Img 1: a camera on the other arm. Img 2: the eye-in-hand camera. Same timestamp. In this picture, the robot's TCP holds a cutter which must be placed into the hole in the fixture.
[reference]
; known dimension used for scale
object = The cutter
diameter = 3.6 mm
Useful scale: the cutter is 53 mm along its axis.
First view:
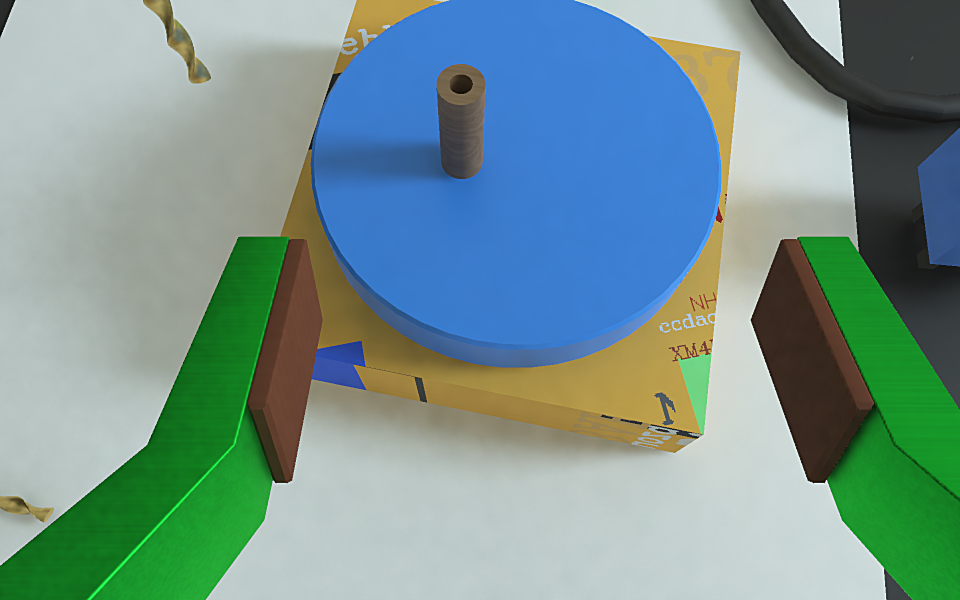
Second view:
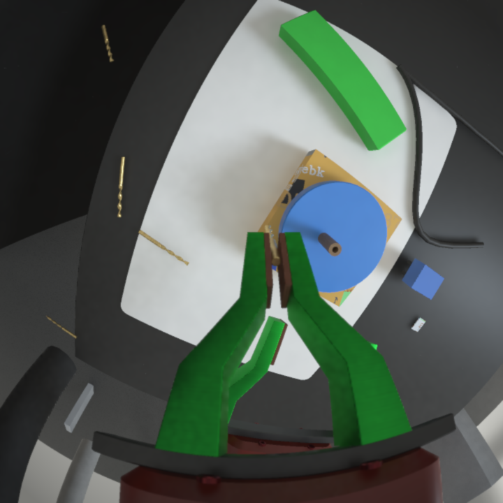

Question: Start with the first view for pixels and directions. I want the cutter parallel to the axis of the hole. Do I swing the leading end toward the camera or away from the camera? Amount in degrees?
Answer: 0°
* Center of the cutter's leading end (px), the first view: [200, 79]
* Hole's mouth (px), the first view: [460, 84]
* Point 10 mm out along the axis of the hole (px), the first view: [460, 44]
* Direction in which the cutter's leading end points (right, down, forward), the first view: [0.01, 0.34, 0.94]
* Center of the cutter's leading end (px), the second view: [267, 226]
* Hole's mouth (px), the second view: [335, 249]
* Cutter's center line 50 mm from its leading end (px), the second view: [275, 259]
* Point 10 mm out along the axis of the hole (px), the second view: [341, 255]
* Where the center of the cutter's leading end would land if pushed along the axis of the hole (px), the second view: [267, 225]
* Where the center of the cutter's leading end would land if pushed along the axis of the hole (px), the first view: [204, 86]
